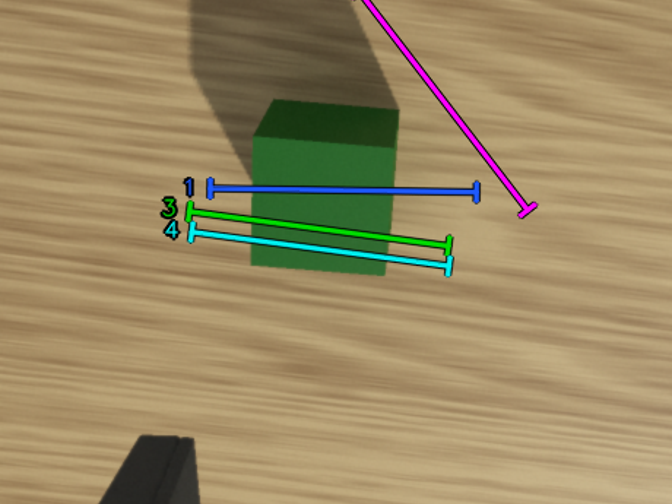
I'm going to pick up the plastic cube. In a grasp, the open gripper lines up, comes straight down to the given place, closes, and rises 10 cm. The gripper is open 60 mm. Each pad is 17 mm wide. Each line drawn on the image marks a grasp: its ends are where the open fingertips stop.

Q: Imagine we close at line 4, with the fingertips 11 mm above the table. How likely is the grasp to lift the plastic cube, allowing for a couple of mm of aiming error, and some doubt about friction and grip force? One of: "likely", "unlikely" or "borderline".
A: likely
